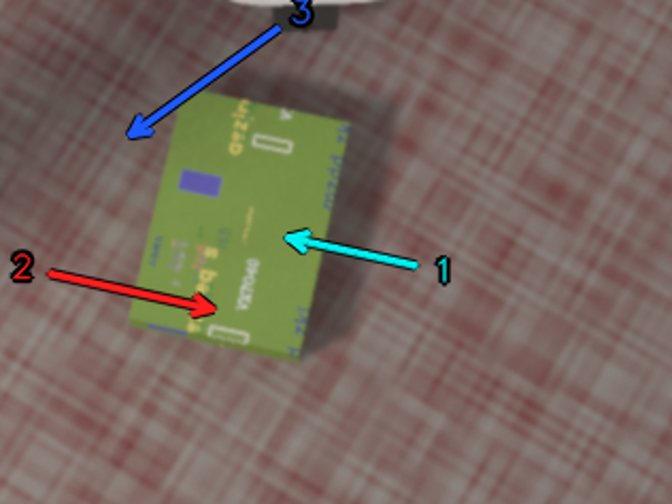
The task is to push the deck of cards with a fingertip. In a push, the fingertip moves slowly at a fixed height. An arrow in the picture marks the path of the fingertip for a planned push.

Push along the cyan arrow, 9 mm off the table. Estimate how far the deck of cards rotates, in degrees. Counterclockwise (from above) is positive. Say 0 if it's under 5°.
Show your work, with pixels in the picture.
The push goes from [414, 265] to [289, 238].
In the picture, it goes mostly left.
The center of mass is at [240, 224].
The push's line passes through the center of mass.
Pushing left, through the center of mass, slides it with almost no turn.
Answer: 0
